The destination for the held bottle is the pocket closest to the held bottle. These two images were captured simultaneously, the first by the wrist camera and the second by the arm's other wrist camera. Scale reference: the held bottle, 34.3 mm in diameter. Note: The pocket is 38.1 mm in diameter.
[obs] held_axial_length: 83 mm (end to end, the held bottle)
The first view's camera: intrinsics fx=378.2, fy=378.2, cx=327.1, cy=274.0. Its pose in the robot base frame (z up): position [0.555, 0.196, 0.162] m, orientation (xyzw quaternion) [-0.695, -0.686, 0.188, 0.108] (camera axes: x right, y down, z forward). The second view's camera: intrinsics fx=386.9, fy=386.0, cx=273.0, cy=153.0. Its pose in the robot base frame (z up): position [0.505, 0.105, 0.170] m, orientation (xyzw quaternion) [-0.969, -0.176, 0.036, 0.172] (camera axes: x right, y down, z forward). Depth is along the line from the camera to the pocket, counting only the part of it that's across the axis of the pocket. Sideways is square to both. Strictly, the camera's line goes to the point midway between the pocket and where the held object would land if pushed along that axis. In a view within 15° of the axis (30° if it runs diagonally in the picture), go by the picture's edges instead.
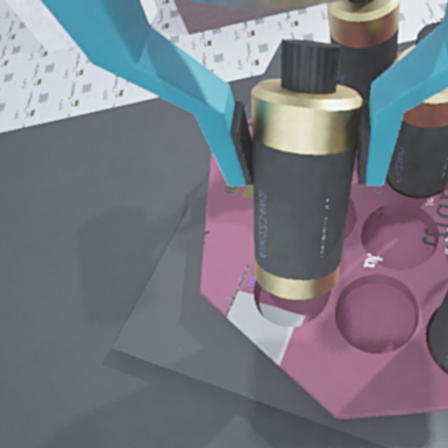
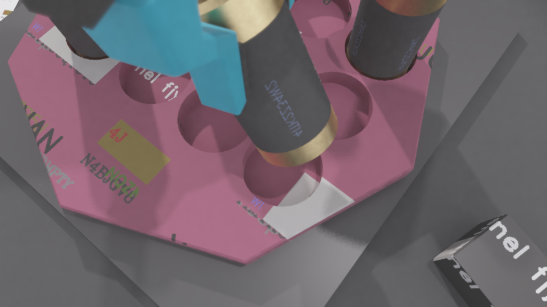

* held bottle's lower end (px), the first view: (296, 276)
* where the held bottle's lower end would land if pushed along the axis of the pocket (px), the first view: (306, 297)

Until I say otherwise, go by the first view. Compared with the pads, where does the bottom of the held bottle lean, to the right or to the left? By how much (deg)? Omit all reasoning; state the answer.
left, 6 degrees
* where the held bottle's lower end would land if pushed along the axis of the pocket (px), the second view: (296, 156)
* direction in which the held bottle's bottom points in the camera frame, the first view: [-0.10, 0.81, 0.58]
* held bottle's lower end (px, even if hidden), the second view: (299, 136)
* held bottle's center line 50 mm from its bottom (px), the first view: (304, 157)
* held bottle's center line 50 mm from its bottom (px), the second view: (244, 38)

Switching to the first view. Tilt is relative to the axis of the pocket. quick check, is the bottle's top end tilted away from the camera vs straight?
yes

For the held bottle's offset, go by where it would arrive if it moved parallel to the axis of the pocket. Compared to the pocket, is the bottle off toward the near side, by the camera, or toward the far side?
Toward the near side, 7.3 mm.

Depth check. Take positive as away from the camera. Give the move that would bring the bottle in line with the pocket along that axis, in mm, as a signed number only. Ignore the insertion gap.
+7.3
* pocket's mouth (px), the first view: (291, 288)

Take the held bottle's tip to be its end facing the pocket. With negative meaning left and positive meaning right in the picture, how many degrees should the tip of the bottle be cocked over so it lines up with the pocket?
23°
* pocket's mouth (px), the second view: (282, 166)
